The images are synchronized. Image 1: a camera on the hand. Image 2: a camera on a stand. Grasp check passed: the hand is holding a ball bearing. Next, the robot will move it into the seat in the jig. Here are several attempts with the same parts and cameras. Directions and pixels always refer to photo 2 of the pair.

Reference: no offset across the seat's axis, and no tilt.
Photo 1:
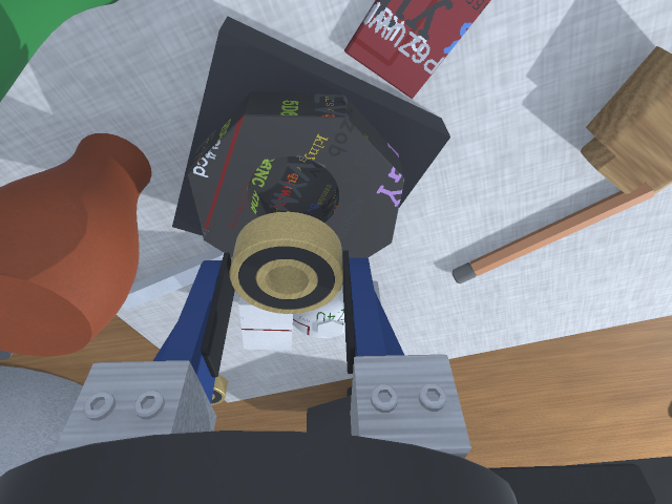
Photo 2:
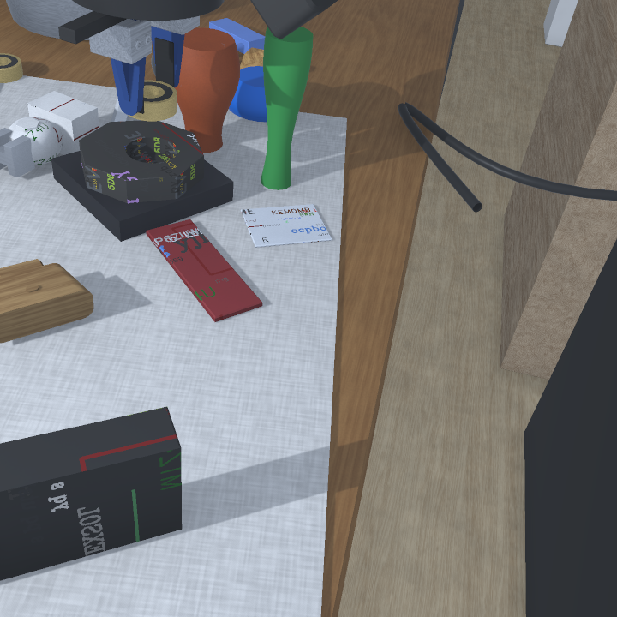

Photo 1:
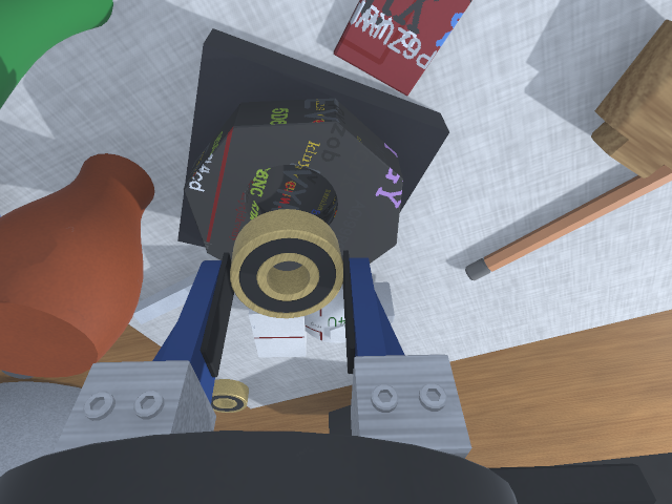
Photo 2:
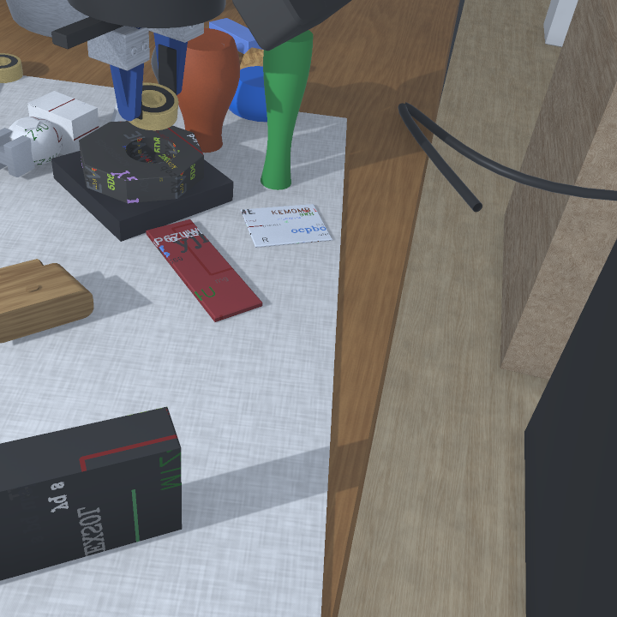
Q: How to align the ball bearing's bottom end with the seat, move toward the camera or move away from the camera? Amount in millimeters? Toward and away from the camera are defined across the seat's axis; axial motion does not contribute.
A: Away, 0.1 mm

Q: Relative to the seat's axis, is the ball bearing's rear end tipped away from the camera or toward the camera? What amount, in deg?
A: Toward, 10°
